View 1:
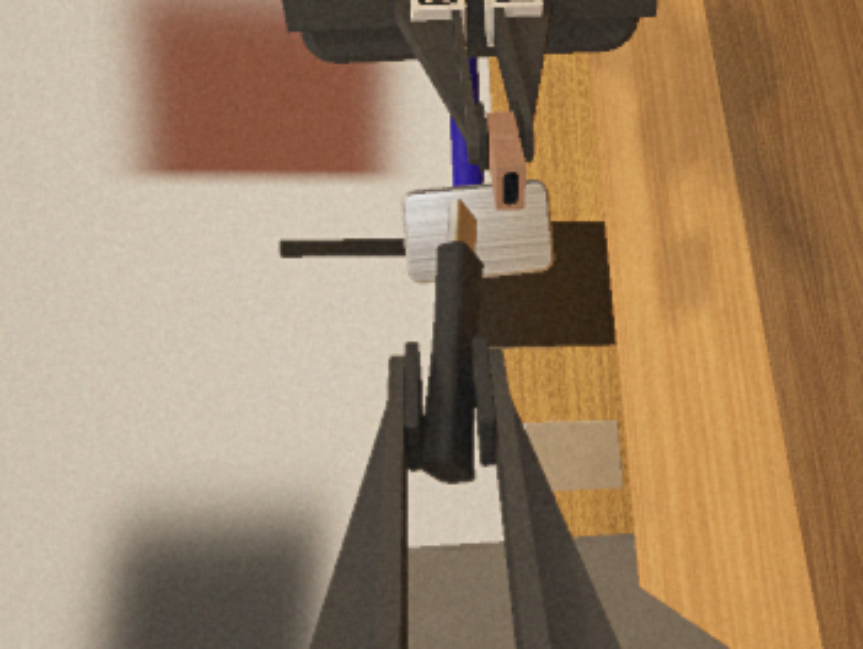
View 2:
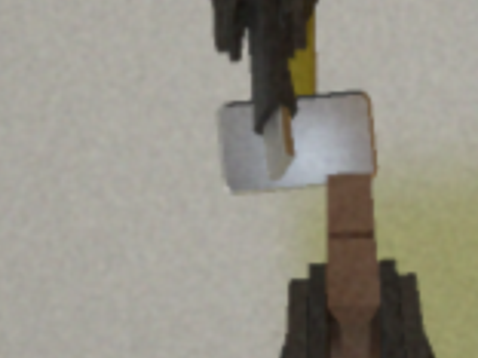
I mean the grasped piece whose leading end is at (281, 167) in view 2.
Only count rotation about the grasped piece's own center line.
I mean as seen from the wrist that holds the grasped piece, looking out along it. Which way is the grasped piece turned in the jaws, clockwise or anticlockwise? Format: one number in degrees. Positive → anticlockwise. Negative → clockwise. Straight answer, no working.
28

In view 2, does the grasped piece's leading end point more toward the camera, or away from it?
toward
